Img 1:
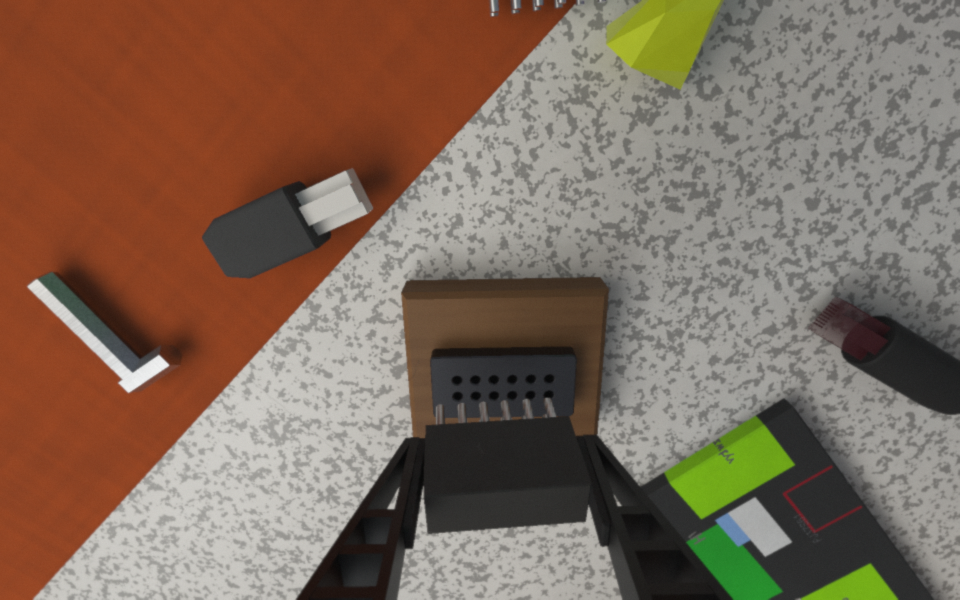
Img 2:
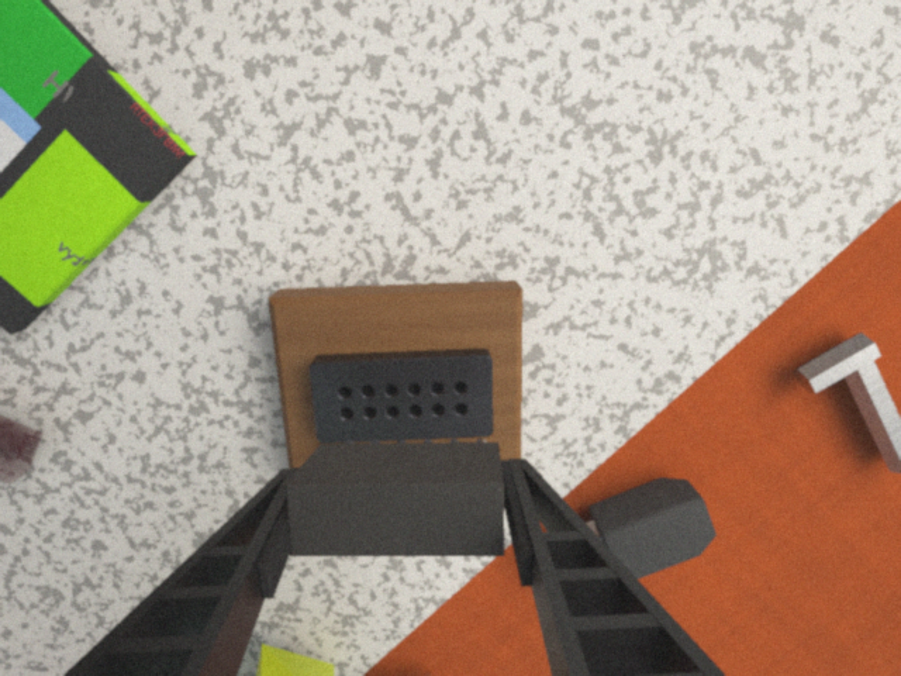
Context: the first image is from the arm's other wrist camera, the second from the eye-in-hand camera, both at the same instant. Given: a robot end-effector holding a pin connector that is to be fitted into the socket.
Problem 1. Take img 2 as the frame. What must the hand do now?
Swing the pin connector's back end 5 degrees right and 8 degrees to the far side, pivoting on its leading end. Move the pin connector 3.5 mm left and 3.7 mm to the near side. Then guide it straight in.
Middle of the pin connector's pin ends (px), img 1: [494, 412]
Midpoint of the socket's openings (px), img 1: [503, 388]
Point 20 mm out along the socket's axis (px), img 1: [507, 431]
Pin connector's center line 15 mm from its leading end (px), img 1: [501, 461]
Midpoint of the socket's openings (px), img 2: [403, 401]
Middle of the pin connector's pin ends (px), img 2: [415, 456]
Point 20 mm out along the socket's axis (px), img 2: [397, 443]
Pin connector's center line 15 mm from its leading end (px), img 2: [405, 487]
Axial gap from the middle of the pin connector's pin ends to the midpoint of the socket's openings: 18.0 mm
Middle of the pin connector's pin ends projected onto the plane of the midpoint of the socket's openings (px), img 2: [417, 417]
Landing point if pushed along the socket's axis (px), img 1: [492, 375]
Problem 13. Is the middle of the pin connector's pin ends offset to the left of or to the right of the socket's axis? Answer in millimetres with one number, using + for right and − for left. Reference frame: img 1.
-2.8
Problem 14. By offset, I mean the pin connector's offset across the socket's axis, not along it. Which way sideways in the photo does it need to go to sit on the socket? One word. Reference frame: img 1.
right
